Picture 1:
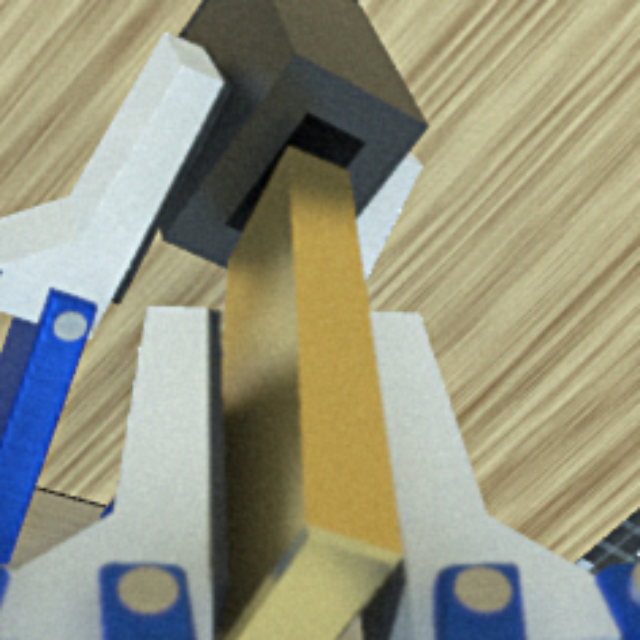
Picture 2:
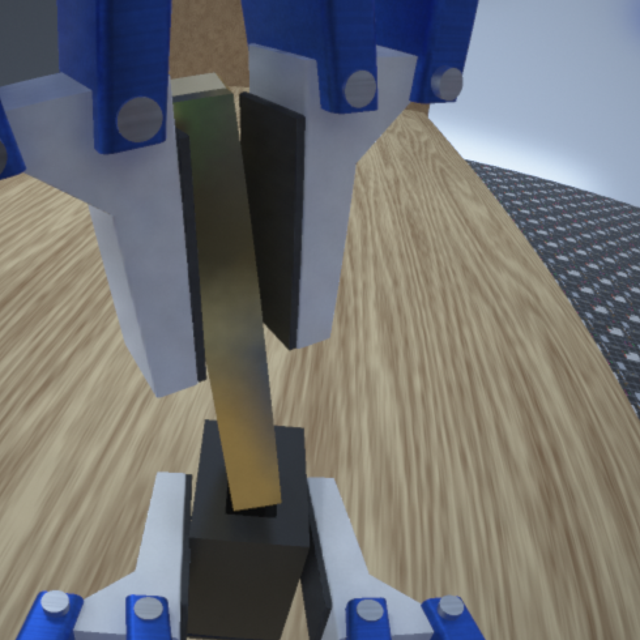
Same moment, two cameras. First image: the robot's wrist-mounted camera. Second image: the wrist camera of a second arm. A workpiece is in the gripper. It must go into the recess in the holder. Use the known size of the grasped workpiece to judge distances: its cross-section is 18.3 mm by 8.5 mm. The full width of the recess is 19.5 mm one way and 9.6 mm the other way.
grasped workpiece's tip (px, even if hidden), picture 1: [287, 215]
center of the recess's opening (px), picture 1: [295, 184]
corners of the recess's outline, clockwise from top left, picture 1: [307, 111], [366, 142], [283, 251], [224, 224]
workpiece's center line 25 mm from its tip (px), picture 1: [291, 321]
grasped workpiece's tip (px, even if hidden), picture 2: [252, 472]
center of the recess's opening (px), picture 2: [252, 477]
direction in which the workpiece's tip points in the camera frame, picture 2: [0.15, 0.77, 0.61]
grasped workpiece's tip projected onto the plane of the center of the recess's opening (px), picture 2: [249, 487]
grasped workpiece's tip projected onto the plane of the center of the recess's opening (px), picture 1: [281, 197]
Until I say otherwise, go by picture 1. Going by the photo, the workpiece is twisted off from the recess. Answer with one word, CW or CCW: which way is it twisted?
CCW
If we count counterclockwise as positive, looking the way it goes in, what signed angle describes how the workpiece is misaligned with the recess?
9°
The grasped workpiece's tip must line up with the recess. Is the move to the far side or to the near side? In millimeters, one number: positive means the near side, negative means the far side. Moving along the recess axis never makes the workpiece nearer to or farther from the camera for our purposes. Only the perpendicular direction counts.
1.3
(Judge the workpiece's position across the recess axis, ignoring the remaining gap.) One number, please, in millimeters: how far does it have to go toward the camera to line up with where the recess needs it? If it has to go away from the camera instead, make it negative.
+1.3 mm
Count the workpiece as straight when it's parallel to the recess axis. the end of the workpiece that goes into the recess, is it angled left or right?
right
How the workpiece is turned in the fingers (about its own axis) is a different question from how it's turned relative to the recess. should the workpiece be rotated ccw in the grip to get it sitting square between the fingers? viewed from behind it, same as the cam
yes
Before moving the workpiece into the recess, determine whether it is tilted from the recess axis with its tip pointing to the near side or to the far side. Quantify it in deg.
8° to the far side
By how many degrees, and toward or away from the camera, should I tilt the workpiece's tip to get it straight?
8 degrees, toward the camera.
